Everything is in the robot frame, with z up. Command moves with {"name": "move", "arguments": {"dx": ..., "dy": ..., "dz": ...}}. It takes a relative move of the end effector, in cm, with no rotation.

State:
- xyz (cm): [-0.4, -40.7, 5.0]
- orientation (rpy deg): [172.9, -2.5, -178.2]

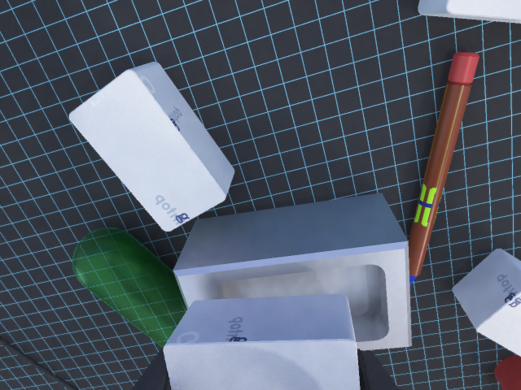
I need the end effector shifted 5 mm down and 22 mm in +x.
{"name": "move", "arguments": {"dx": 2.2, "dy": 0.0, "dz": -0.5}}
